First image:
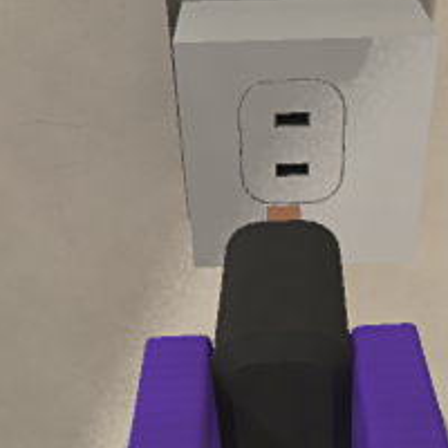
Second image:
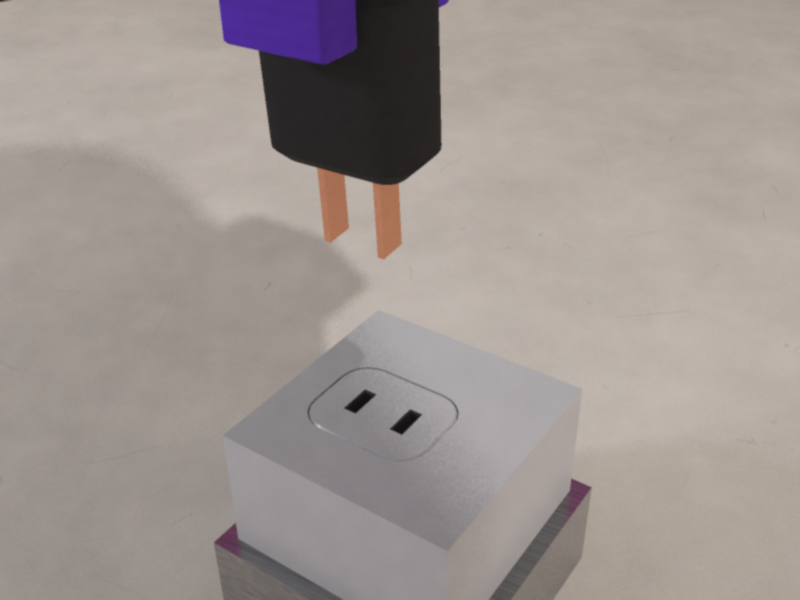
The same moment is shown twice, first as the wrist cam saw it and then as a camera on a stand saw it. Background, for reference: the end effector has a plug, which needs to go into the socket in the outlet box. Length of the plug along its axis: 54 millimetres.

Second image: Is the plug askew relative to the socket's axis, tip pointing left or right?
right
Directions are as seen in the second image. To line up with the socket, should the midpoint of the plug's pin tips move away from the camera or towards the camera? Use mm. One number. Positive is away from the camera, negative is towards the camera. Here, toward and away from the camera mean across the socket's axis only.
1.9
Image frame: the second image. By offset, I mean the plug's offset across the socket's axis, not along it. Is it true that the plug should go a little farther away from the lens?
Yes
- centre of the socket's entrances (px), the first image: (292, 145)
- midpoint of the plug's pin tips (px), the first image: (285, 237)
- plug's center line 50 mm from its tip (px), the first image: (284, 413)
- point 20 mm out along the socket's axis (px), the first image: (296, 183)
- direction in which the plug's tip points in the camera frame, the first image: [0.02, -0.63, 0.78]
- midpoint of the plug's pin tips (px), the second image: (363, 244)
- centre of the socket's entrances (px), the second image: (382, 411)
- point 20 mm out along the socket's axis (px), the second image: (381, 340)
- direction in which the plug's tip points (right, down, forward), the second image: [0.04, 0.82, 0.58]
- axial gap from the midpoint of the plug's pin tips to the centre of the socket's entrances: 45.1 mm
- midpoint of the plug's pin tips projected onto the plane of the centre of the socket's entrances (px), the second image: (369, 417)
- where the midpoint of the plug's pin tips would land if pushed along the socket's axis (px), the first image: (278, 140)
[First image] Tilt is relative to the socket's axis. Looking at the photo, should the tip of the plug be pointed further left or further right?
It should be pointed further left.
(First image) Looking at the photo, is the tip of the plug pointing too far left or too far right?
It's pointing too far right.
